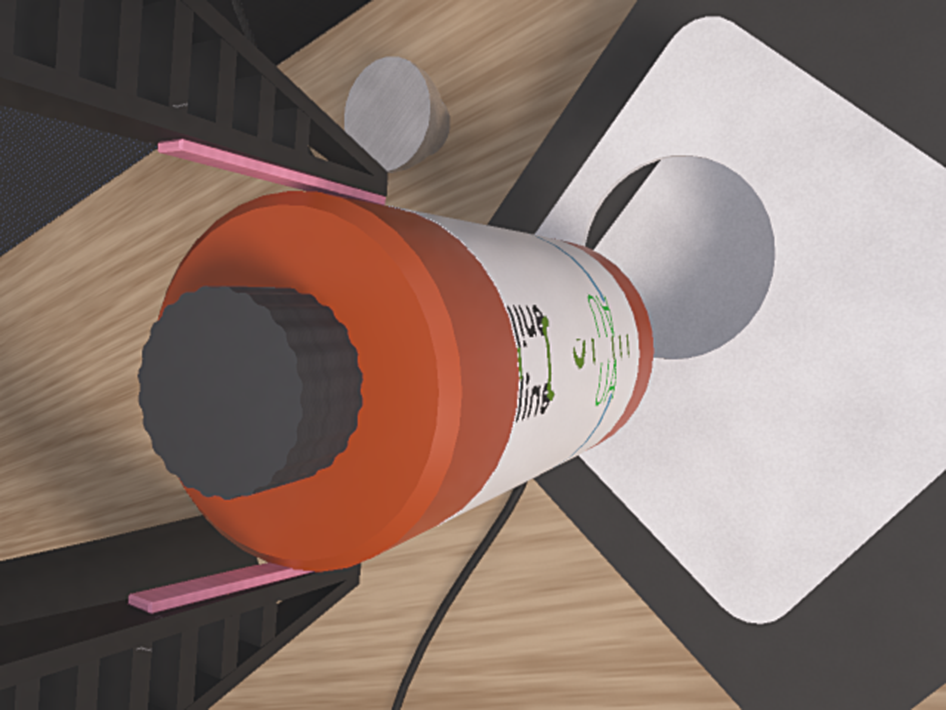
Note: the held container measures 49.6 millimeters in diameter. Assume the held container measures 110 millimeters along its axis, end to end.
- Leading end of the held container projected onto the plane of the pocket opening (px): (606,343)
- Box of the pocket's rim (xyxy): [580, 155, 774, 359]
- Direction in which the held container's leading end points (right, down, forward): [0.43, -0.05, 0.90]
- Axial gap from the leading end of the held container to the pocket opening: 30.1 mm
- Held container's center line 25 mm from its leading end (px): (507,353)
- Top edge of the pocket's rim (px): (674,155)
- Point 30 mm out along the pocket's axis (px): (620,251)
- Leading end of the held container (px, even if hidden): (550,348)
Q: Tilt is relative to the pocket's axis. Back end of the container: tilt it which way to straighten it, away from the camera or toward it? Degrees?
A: Away from the camera, 8.8°
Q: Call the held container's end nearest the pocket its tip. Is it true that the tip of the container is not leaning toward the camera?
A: Yes
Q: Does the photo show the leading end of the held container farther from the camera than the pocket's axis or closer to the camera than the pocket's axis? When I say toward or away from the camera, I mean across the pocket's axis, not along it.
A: Farther
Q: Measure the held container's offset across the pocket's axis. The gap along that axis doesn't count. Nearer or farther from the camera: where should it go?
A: nearer
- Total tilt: 8.8 degrees
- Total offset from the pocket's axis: 27.8 mm
